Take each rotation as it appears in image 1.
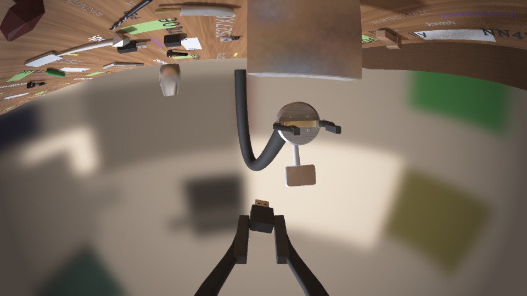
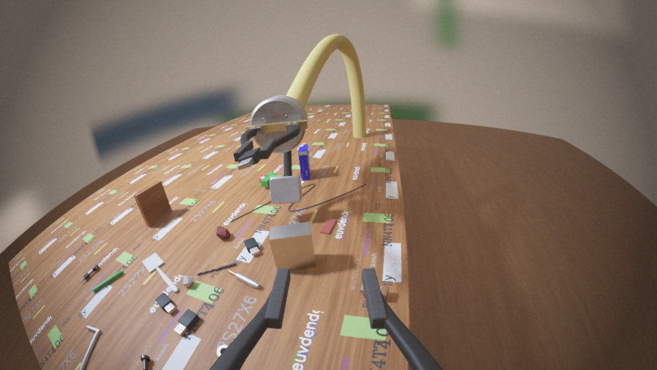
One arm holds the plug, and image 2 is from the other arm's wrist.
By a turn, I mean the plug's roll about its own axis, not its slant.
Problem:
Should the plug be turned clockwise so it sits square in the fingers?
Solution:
no
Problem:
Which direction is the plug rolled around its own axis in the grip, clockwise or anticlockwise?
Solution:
clockwise
